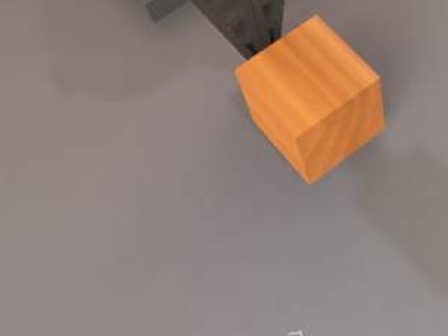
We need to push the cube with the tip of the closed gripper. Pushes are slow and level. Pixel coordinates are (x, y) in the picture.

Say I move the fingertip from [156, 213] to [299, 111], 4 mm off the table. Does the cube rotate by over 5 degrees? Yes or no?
Yes
